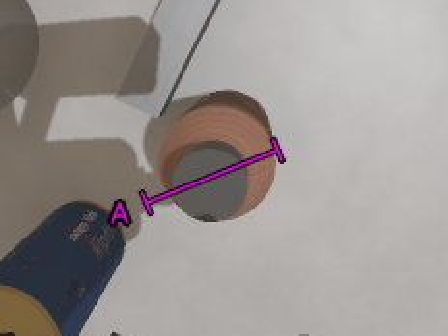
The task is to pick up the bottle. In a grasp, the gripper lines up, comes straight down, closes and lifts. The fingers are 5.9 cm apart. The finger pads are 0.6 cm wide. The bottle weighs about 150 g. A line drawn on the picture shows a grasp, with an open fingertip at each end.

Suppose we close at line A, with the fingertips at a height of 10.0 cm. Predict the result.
It's held firmly, and lifts cleanly.
